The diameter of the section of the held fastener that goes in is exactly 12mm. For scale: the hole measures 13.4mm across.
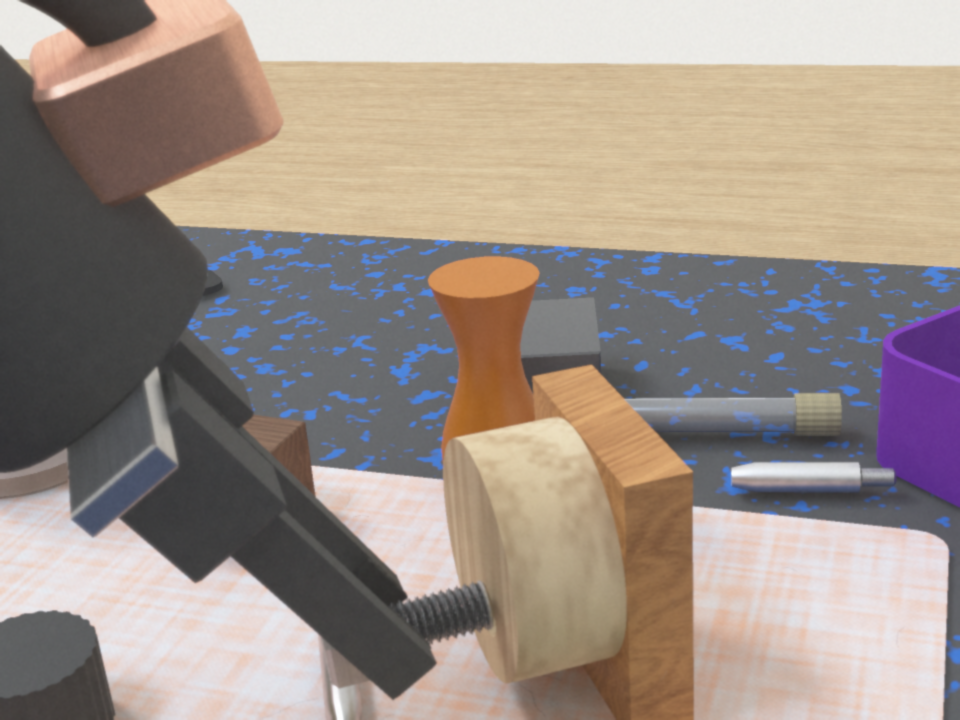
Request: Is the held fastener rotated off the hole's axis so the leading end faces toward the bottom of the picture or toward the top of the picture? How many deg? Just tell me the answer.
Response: 1° up

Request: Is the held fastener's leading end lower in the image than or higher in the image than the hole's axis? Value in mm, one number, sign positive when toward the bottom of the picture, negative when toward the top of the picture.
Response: -1.0

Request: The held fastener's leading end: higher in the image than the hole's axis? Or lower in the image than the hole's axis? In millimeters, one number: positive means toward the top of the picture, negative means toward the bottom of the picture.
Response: 1.0

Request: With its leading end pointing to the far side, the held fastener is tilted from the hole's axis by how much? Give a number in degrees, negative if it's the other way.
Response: -4

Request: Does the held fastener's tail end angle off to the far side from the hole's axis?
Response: Yes

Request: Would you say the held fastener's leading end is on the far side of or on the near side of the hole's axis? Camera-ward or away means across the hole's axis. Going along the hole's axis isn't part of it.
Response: Near side

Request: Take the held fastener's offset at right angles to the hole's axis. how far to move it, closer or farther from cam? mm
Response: farther, 10.0 mm
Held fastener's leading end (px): (486, 604)
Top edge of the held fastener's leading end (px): (480, 580)
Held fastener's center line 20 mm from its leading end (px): (402, 625)
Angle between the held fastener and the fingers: 60°
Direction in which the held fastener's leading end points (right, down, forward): [0.96, -0.21, 0.18]
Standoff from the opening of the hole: 1.9 mm
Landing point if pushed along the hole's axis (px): (494, 602)
